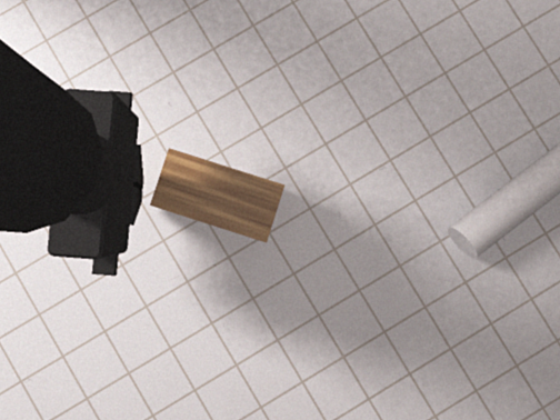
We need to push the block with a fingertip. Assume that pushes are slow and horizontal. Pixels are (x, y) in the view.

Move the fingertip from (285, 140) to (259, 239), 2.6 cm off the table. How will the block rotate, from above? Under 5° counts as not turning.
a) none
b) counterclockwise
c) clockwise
c
